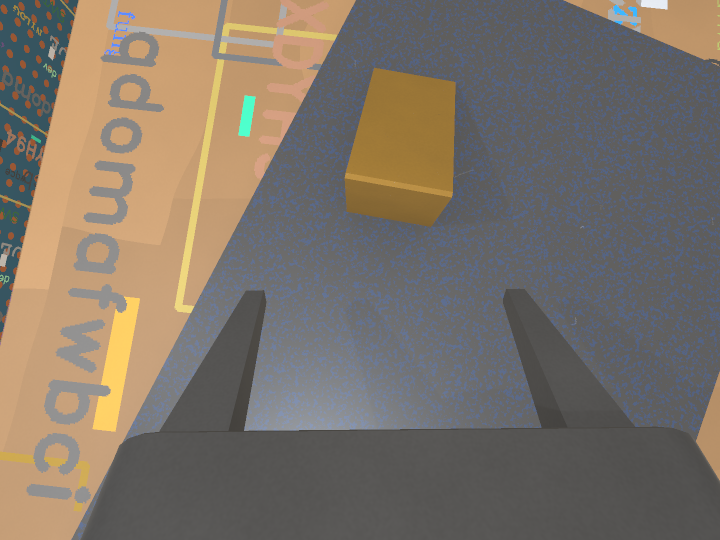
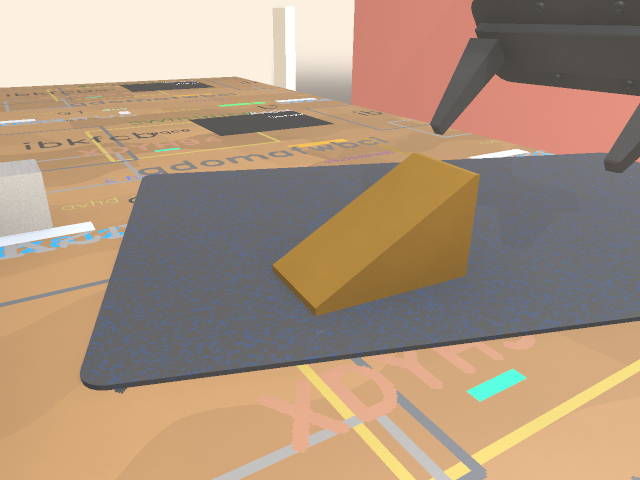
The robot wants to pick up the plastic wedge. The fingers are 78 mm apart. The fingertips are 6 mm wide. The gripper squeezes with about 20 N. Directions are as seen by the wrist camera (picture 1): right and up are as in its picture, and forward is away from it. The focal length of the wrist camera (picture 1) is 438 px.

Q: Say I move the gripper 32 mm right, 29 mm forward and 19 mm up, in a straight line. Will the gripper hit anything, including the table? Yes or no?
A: No

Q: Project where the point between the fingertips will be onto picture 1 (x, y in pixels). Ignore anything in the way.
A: (462, 241)
